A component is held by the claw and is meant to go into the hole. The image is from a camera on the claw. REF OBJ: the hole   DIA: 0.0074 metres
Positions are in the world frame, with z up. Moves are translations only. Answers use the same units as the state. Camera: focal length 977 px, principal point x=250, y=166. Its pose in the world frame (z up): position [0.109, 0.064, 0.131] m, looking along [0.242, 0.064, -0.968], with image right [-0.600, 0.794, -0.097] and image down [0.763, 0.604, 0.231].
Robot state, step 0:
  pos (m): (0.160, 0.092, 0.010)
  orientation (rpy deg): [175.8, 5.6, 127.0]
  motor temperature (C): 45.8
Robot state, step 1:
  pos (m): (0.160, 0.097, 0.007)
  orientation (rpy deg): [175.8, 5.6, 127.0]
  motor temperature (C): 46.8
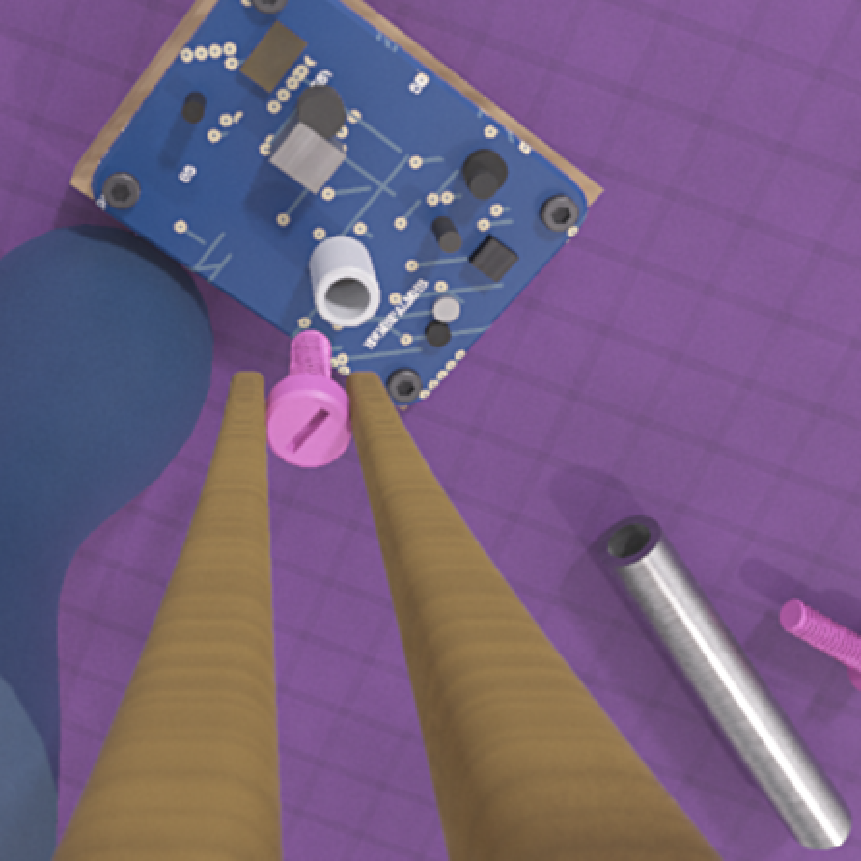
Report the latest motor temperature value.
46.8 C

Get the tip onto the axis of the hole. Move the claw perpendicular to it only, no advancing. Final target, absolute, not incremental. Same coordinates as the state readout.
(0.153, 0.100, 0.007)
